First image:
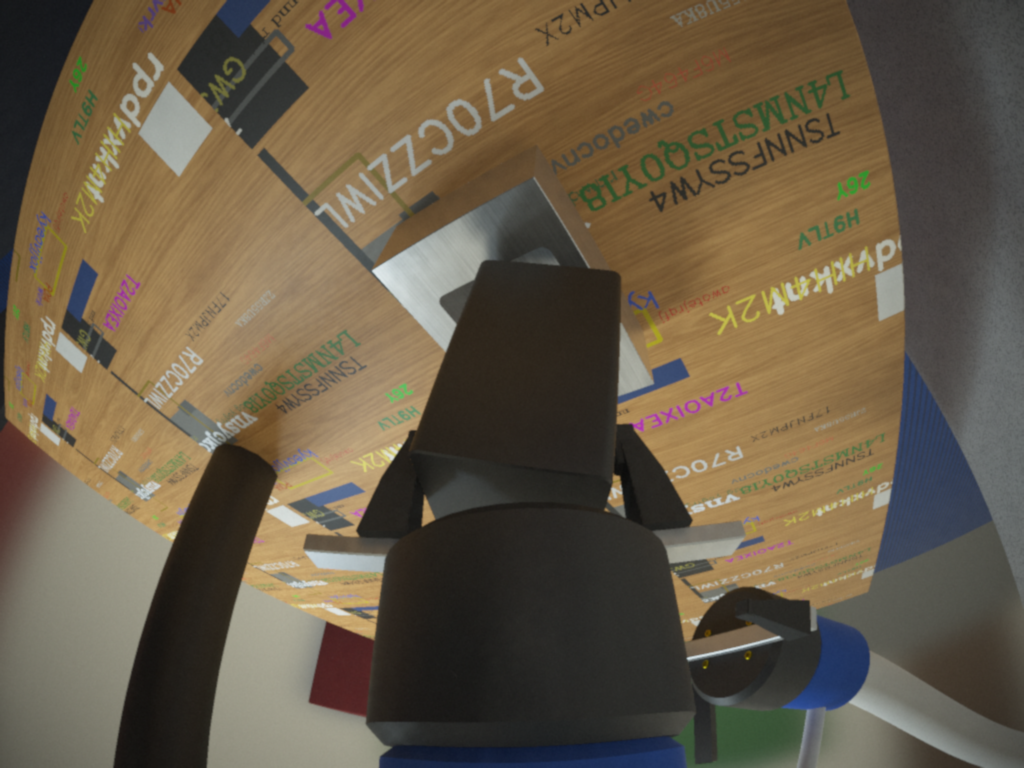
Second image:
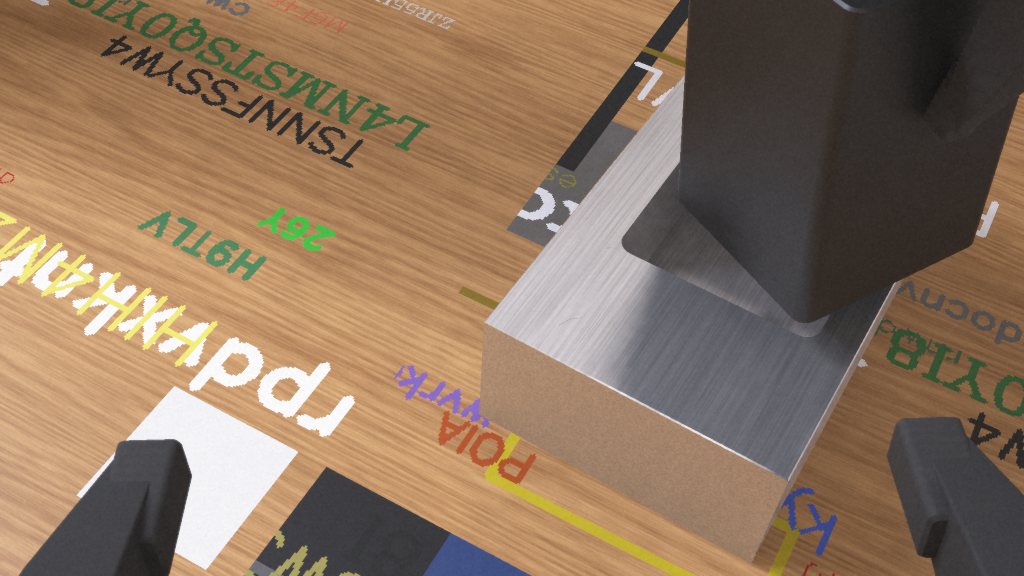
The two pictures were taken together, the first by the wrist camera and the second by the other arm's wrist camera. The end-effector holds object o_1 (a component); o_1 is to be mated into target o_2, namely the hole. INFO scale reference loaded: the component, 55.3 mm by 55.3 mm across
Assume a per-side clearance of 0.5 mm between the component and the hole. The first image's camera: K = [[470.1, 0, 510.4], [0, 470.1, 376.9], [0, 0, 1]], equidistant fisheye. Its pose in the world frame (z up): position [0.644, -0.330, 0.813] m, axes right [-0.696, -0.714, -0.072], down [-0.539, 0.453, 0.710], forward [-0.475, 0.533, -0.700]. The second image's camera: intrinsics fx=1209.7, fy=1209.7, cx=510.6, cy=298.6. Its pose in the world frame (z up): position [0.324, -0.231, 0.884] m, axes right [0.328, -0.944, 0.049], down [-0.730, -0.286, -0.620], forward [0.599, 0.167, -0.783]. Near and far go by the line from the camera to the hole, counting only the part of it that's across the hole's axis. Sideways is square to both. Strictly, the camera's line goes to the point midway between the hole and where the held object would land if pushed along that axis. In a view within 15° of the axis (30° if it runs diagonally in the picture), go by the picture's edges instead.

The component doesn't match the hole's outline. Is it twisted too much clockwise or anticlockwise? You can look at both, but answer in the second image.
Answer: clockwise
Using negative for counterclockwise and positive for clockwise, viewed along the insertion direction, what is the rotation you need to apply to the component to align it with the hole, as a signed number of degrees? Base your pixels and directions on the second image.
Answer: -30°
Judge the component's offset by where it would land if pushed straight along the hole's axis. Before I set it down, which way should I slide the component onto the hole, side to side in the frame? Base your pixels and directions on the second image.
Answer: Left
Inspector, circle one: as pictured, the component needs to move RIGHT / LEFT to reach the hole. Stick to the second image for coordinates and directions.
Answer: Left
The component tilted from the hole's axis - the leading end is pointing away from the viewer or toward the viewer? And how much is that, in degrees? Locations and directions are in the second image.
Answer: Toward, 1°
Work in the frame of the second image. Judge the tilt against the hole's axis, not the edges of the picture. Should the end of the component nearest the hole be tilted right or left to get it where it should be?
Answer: left
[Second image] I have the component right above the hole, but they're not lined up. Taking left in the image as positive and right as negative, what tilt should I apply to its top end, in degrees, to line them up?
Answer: -7°
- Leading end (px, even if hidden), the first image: [548, 317]
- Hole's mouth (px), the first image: [522, 318]
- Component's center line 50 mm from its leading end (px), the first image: [530, 412]
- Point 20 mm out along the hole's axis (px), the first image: [519, 348]
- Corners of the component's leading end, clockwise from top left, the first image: [481, 259], [620, 271], [606, 368], [490, 355]
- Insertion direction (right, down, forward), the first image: [0.07, -0.71, 0.70]
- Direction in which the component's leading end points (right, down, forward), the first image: [0.18, -0.74, 0.64]
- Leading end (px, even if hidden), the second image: [821, 218]
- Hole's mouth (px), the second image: [757, 225]
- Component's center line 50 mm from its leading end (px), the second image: [849, 59]
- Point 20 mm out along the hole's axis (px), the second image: [773, 172]
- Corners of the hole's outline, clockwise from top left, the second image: [708, 123], [893, 204], [814, 342], [615, 246]
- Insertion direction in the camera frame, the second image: [-0.05, 0.62, 0.78]
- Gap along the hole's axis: 10.3 mm
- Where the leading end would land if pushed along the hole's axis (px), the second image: [811, 244]
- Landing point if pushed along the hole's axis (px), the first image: [549, 303]
